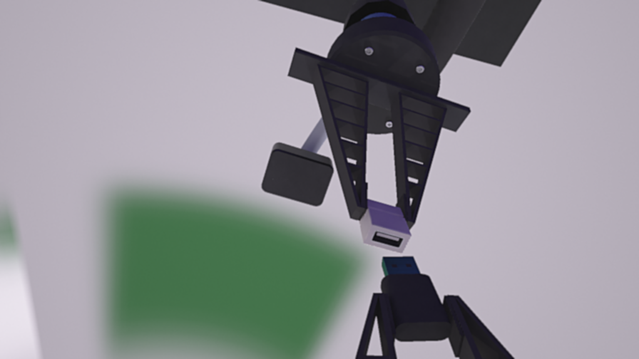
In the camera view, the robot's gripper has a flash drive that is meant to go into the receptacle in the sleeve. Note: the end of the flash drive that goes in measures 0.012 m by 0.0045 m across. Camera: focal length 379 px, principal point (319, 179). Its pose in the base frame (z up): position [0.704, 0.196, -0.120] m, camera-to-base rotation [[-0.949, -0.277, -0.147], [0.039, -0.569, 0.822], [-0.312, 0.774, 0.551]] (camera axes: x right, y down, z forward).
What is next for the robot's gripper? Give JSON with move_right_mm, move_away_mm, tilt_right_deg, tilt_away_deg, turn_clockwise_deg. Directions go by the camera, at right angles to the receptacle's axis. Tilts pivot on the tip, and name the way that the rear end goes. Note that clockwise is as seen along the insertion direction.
{"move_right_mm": -1.2, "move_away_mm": -0.8, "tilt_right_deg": -2, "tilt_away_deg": -2, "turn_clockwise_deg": 17}
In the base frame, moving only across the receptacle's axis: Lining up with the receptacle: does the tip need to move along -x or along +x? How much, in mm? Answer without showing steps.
1.4 mm +x
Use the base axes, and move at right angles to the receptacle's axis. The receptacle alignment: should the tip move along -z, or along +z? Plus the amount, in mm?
0.0 mm
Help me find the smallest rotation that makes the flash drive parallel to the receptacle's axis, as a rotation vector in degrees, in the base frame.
[1, 0, 2]
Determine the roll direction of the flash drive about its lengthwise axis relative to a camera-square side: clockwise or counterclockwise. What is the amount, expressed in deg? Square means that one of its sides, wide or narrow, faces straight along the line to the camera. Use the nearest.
22° clockwise
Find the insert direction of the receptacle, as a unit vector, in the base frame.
[0.00, 0.99, 0.17]
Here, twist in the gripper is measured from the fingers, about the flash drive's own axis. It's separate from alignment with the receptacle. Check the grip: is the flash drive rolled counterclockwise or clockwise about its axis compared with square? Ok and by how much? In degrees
0°
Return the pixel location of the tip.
(397, 260)
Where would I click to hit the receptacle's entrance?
(387, 239)
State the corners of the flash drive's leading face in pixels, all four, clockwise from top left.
(382, 256), (413, 255), (412, 265), (381, 265)
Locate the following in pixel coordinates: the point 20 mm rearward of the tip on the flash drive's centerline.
(411, 299)
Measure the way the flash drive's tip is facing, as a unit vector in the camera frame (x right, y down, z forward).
[-0.05, -0.45, 0.89]
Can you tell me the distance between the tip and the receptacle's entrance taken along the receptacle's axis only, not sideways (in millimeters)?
13.5
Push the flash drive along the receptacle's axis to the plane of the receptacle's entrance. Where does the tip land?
(390, 240)
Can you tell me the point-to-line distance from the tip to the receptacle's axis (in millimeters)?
1.5
